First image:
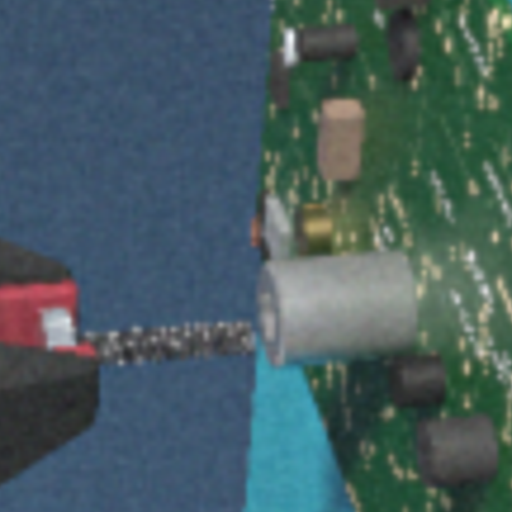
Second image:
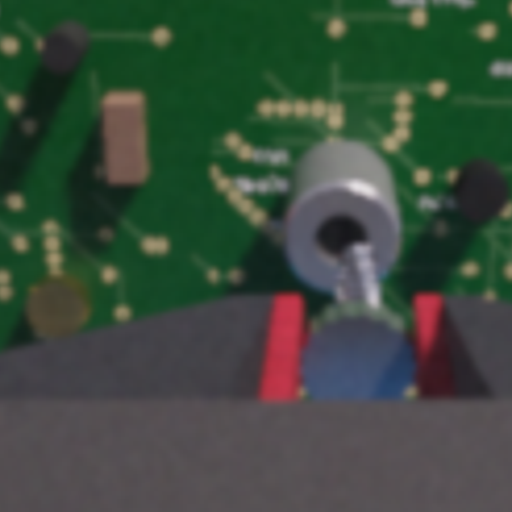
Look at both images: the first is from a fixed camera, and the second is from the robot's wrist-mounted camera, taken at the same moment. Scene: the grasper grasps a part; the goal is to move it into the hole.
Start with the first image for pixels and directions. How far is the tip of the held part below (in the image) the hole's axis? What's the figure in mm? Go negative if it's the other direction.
2.2
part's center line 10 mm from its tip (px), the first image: [160, 344]
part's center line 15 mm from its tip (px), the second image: [357, 326]
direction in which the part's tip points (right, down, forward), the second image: [0.00, -0.46, 0.89]
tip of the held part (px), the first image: [250, 337]
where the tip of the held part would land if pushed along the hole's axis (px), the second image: [357, 255]
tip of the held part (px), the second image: [357, 263]
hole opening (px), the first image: [268, 315]
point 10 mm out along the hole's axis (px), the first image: [179, 324]
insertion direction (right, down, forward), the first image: [0.99, -0.10, 0.09]
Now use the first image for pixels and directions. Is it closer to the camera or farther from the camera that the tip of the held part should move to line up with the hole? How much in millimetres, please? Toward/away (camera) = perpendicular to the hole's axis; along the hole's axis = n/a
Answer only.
0.3 mm farther
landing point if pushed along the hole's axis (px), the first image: [270, 335]
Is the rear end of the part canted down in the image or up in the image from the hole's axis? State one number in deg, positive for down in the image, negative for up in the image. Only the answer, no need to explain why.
-1
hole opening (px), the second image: [341, 240]
